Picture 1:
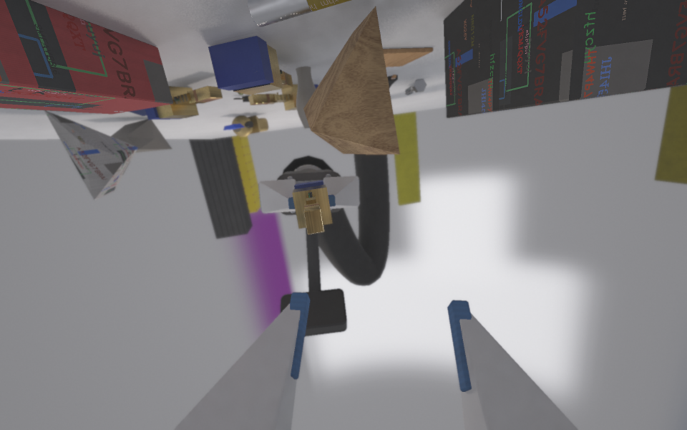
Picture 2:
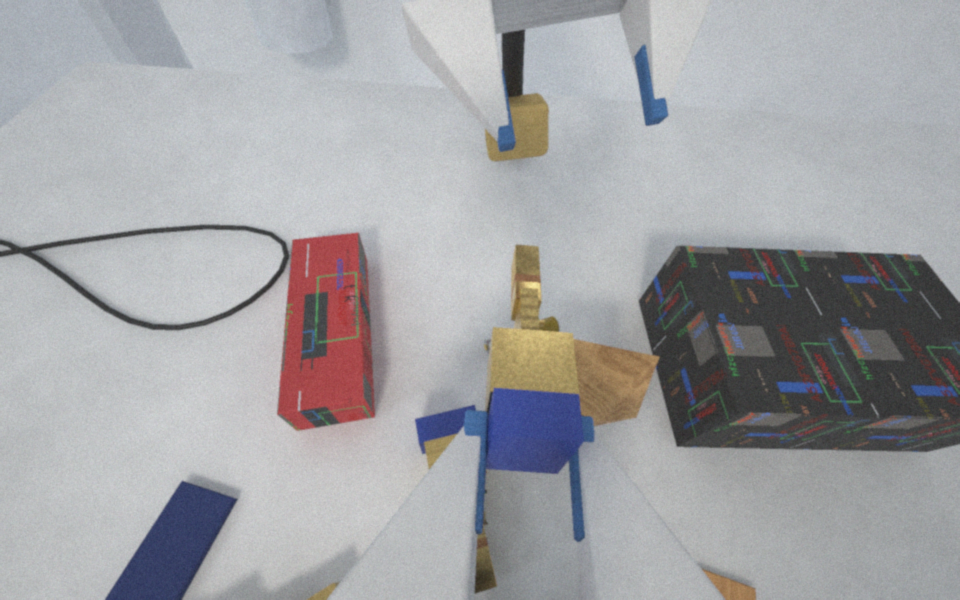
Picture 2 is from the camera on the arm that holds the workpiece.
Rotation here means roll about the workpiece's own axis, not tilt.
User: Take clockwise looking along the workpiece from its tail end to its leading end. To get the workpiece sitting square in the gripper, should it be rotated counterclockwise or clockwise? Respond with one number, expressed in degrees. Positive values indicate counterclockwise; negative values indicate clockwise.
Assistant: 5.6
